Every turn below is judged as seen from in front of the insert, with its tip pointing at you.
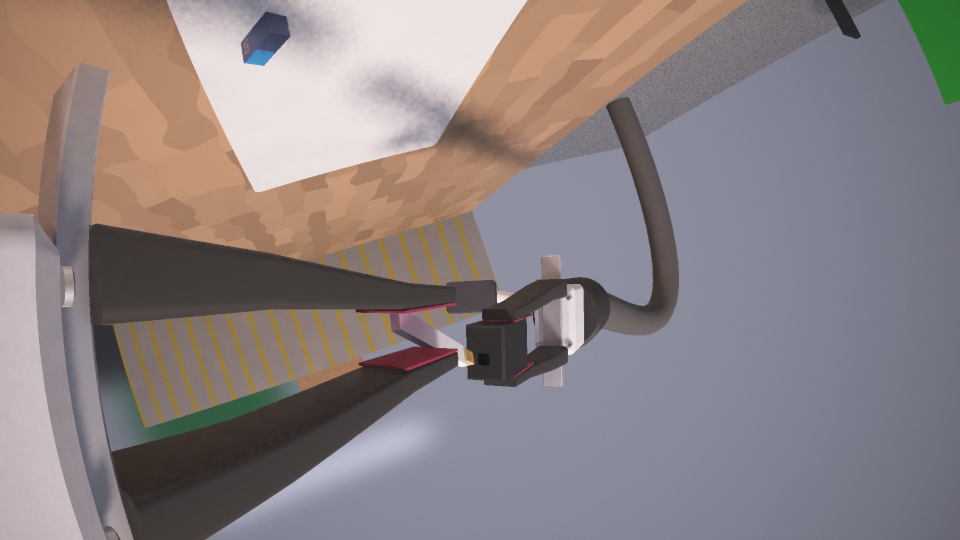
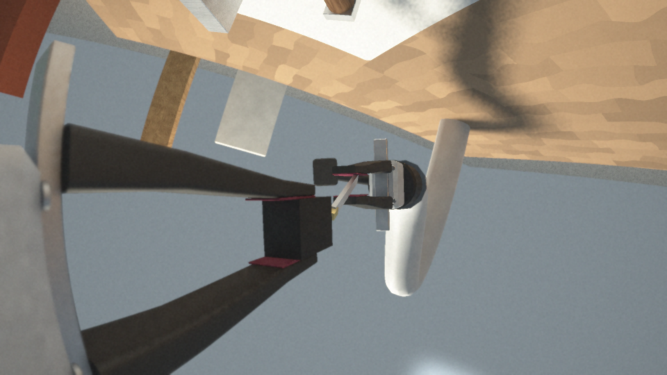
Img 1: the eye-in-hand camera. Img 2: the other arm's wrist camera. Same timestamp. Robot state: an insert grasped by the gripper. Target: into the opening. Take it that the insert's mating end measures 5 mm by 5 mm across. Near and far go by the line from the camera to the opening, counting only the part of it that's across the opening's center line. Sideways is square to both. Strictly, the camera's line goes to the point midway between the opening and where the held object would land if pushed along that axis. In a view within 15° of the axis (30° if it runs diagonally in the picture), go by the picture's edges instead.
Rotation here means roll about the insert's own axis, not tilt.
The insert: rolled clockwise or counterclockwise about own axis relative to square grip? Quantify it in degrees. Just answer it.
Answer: 16.4° clockwise

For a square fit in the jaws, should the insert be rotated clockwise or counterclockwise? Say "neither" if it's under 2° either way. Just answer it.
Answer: counterclockwise
